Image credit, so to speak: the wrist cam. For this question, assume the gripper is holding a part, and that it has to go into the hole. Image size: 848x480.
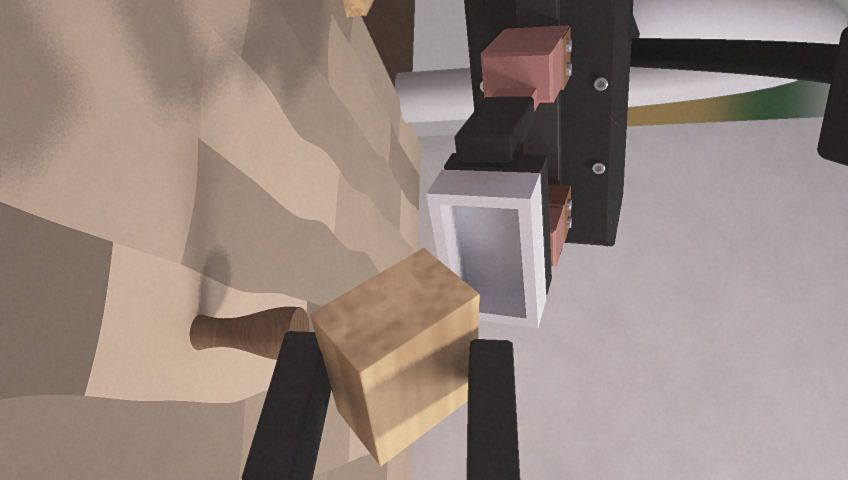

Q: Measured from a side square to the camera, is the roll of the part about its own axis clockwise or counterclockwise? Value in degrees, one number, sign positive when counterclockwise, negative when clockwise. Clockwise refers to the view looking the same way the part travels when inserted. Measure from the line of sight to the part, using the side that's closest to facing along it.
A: 32
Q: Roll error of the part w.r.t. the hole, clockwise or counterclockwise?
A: Clockwise
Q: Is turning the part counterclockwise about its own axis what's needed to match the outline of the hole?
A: Yes
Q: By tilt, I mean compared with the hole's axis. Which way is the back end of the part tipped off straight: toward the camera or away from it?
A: The back end is tipped away from the camera.
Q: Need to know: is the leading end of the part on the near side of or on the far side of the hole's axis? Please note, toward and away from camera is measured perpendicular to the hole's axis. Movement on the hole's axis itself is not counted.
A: Near side
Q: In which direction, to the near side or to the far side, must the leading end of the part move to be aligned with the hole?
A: Far side
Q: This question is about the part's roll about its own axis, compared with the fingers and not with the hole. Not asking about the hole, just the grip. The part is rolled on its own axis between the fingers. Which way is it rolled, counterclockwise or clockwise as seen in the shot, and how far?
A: Counterclockwise, 3°
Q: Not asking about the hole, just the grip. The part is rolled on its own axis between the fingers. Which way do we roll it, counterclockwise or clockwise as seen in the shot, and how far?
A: Clockwise, 3°
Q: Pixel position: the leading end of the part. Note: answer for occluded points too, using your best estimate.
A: [452, 323]
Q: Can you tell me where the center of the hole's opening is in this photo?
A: [484, 264]
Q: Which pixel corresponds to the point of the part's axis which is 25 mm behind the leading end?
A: [353, 389]
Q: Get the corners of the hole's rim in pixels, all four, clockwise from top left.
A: [439, 204], [518, 209], [526, 318], [457, 309]
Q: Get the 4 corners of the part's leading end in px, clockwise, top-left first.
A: [424, 247], [480, 293], [477, 392], [431, 346]
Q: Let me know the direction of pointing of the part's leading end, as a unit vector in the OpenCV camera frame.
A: [0.78, -0.45, 0.43]
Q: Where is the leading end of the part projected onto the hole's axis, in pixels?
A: [445, 358]
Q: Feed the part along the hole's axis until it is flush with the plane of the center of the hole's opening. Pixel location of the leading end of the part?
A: [492, 230]
